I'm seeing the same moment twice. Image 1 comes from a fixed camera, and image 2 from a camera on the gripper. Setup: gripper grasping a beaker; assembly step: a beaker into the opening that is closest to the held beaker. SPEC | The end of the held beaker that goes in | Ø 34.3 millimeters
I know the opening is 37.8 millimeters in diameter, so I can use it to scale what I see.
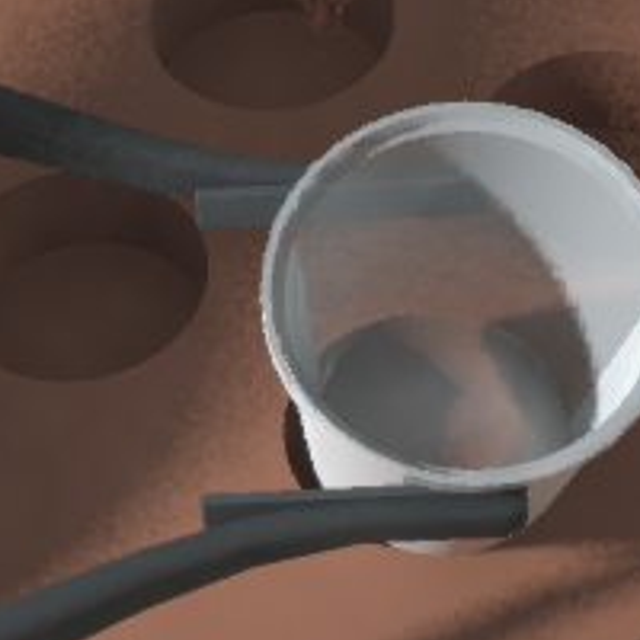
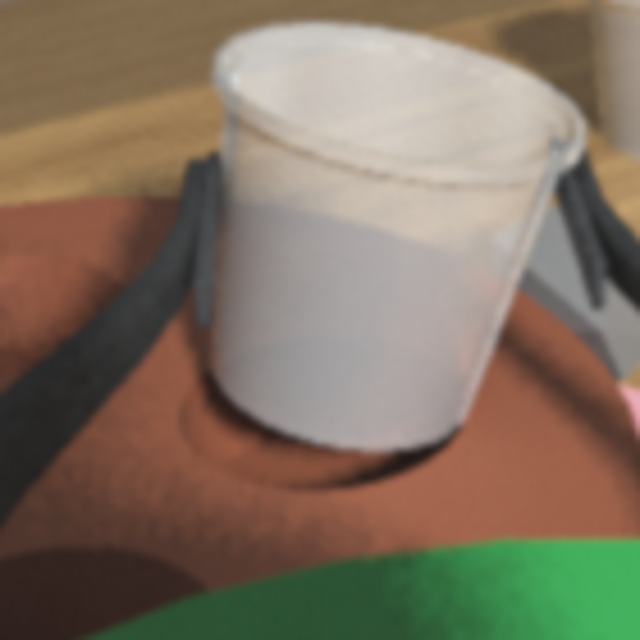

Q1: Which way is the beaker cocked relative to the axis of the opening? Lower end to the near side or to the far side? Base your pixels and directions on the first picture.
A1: far side

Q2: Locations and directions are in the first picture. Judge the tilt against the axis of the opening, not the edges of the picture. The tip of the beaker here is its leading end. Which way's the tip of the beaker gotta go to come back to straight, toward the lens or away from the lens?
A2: Toward

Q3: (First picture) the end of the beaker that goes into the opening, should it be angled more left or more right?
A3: right

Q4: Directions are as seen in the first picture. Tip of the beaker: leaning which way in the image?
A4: Left

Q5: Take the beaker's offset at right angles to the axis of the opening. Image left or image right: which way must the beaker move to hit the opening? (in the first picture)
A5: Image left

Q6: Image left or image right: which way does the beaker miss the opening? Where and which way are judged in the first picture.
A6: Image right

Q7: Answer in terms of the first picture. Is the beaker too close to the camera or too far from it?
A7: Too close

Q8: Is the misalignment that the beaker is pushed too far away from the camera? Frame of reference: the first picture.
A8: No
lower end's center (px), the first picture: (440, 429)
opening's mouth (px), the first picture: (425, 428)
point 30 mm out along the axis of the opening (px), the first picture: (437, 284)
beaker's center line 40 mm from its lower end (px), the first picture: (470, 290)
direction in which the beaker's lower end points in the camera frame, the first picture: [0.03, 0.26, 0.96]
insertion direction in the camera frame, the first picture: [0.05, 0.46, 0.89]
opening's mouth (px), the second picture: (321, 408)
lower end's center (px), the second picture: (341, 376)
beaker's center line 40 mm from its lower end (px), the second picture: (401, 93)
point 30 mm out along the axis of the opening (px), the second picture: (312, 201)
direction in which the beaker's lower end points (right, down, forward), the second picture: [-0.19, 0.89, 0.41]
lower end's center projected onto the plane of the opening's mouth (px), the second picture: (342, 401)
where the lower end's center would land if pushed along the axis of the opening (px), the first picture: (438, 445)
